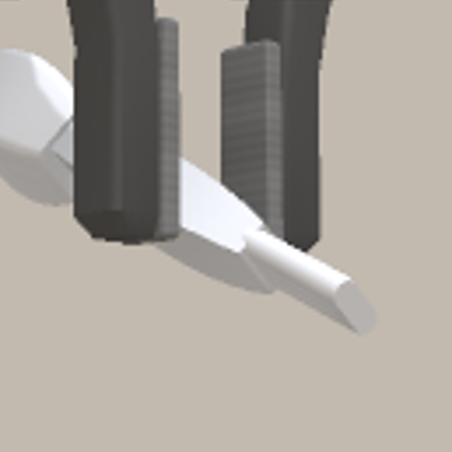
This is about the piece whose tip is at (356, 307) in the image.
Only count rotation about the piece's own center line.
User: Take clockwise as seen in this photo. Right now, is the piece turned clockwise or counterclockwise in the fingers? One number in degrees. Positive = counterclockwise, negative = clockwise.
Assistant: -30
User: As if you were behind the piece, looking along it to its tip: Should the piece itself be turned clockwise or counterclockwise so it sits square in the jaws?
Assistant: clockwise
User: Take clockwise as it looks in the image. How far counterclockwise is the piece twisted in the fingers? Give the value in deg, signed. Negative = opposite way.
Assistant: -30
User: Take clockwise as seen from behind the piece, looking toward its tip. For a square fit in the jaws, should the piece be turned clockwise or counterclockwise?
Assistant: clockwise
